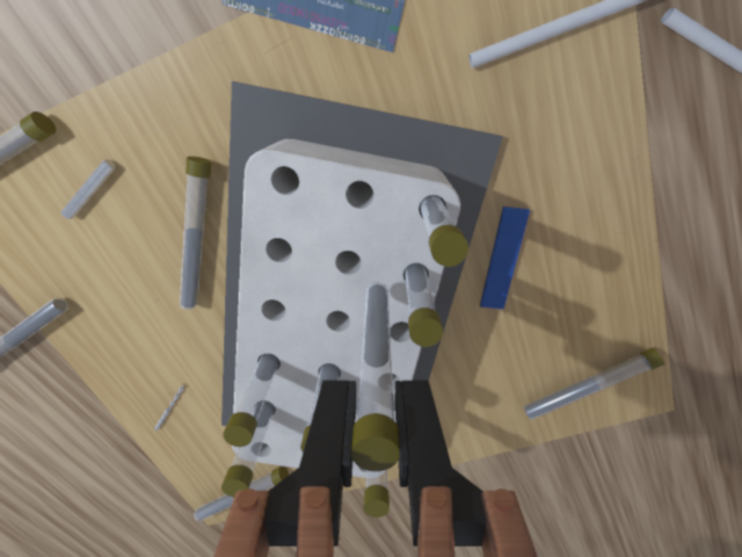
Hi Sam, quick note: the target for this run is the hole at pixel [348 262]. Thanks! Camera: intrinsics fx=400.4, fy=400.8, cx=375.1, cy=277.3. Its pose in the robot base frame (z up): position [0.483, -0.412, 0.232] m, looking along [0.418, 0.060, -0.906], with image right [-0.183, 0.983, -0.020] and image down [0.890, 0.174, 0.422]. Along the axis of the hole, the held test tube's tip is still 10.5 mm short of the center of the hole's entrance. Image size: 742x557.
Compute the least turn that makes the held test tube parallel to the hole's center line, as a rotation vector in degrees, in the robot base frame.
[1, 0, 0]
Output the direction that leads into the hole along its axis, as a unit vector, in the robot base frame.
[0.00, 0.00, -1.00]
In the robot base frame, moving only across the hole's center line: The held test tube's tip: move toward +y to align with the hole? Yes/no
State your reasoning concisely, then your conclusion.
Move to the right ≈ -15.6 mm, along [-0.06, 1.00, 0.00]
Move further from the camera ≈ -8.5 mm, along [1.00, 0.06, 0.00]
y: -15.6 × 1.0 + -8.5 × 0.06 = -16.1 mm
=> no
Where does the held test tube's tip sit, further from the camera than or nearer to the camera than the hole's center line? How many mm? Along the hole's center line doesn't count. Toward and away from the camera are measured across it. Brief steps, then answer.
Leading end at [377, 291], hole at [348, 262]
Gap along the axis ≈ 10.5 mm
Pushed straight in, it lands at [377, 281]
Its miss has a component of 15.6 px further from the camera
Scale that way ≈ 1.83 px/mm
Offset = 15.6 / 1.83 = 8.5 mm
=> 8.5 mm further
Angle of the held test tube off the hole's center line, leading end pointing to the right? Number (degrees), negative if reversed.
-1
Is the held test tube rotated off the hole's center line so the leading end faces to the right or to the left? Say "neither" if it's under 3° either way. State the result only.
neither
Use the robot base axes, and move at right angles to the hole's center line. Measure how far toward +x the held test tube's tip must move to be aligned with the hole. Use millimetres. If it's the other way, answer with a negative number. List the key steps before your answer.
Move to the right ≈ -15.6 mm, along [-0.06, 1.00, 0.00]
Move further from the camera ≈ -8.5 mm, along [1.00, 0.06, 0.00]
x: -15.6 × -0.06 + -8.5 × 1.0 = -7.6 mm
=> -7.6
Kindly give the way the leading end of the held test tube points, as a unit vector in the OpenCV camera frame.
[0.01, -0.42, 0.91]
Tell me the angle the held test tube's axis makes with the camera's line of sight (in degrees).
27
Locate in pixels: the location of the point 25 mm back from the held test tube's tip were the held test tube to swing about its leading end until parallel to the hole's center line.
[376, 318]
